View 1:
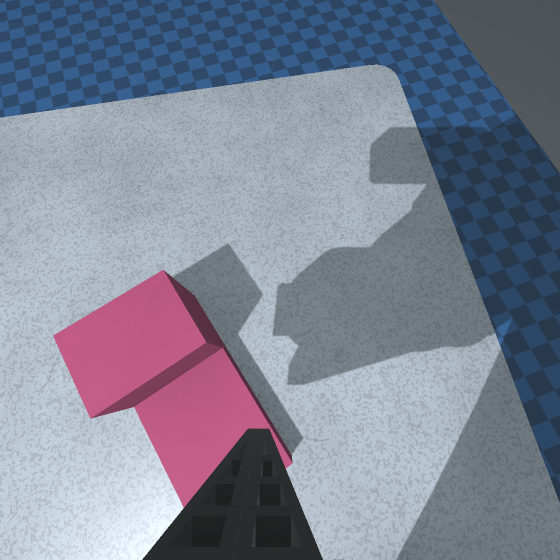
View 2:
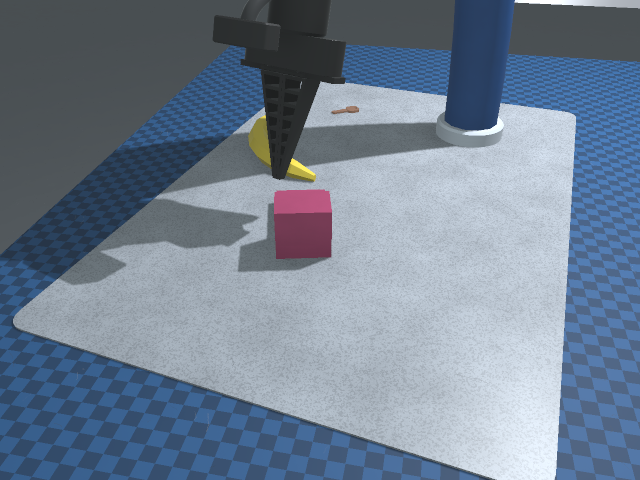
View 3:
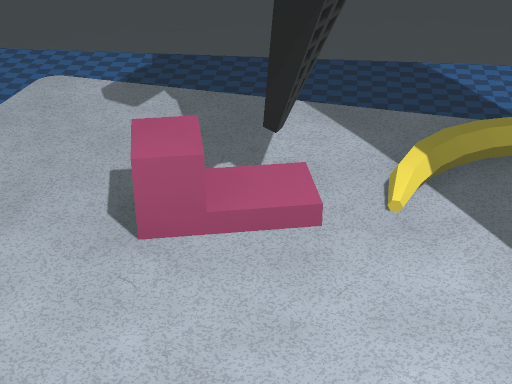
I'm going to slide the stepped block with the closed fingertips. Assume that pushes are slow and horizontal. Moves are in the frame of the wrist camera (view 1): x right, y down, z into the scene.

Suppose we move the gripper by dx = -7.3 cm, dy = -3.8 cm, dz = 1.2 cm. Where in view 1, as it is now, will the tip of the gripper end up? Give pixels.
[104, 344]

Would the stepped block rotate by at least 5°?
No
